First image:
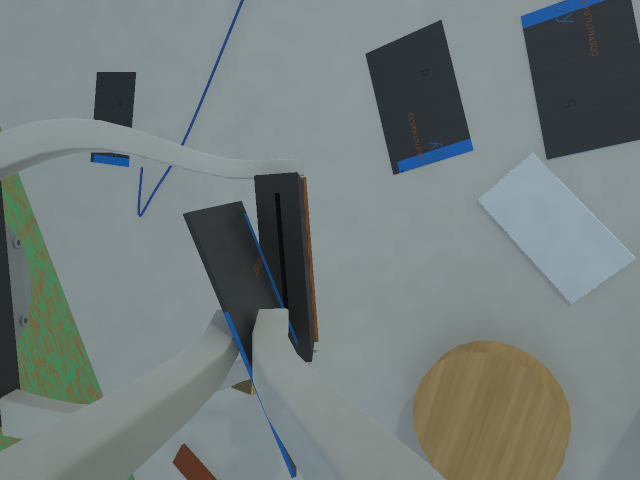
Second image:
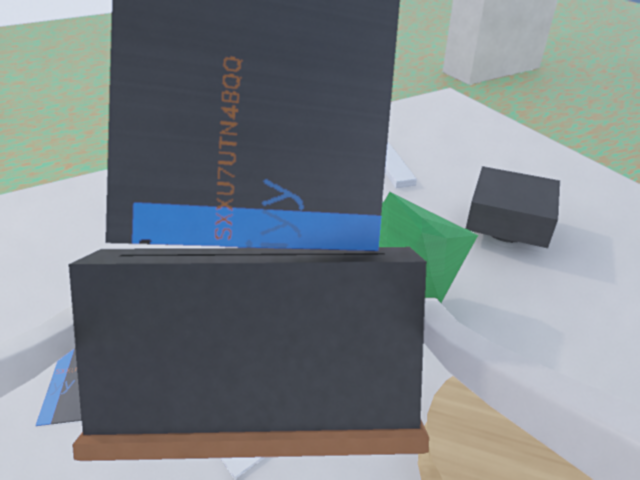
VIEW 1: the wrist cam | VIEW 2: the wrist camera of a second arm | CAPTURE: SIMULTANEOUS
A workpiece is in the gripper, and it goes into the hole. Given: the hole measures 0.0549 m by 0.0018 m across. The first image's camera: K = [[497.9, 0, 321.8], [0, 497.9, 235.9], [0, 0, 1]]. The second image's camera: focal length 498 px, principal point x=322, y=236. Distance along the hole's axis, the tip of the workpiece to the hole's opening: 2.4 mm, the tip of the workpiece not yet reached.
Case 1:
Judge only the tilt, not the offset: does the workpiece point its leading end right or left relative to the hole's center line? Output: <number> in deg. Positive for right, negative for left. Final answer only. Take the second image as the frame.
-5
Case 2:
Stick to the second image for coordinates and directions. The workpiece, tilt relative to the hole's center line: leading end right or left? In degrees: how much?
left, 5 degrees
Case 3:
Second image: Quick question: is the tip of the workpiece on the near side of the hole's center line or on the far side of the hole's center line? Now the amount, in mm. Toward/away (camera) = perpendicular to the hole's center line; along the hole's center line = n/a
near side, 4.9 mm
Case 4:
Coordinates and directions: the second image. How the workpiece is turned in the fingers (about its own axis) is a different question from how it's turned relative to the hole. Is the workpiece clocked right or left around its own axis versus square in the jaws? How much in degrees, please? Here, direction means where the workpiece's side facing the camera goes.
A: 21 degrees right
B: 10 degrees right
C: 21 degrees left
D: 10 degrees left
A
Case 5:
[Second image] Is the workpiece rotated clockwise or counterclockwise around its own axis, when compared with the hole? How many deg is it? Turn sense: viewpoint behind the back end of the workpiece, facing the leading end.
counterclockwise, 17 degrees
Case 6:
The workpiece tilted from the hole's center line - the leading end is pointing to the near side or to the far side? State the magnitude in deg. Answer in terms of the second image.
near side, 3 degrees
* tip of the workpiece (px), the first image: x=268, y=272
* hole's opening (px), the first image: x=283, y=268
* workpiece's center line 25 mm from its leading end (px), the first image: x=263, y=285
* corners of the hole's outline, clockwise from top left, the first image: x=274, y=194, x=279, y=194, x=291, y=342, x=286, y=342
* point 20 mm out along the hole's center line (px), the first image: x=277, y=274
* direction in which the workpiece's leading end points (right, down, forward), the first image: [-0.05, -0.10, 0.99]
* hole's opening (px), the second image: x=253, y=254
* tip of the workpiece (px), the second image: x=253, y=247
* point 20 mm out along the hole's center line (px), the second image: x=251, y=157
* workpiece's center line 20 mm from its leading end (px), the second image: x=259, y=145
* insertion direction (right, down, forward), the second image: [0.00, 0.99, 0.17]
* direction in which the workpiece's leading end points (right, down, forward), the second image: [-0.07, 0.99, 0.11]
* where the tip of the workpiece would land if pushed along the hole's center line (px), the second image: x=253, y=259
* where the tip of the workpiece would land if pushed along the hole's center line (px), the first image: x=269, y=271
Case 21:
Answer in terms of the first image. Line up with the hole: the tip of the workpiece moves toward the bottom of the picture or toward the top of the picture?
up
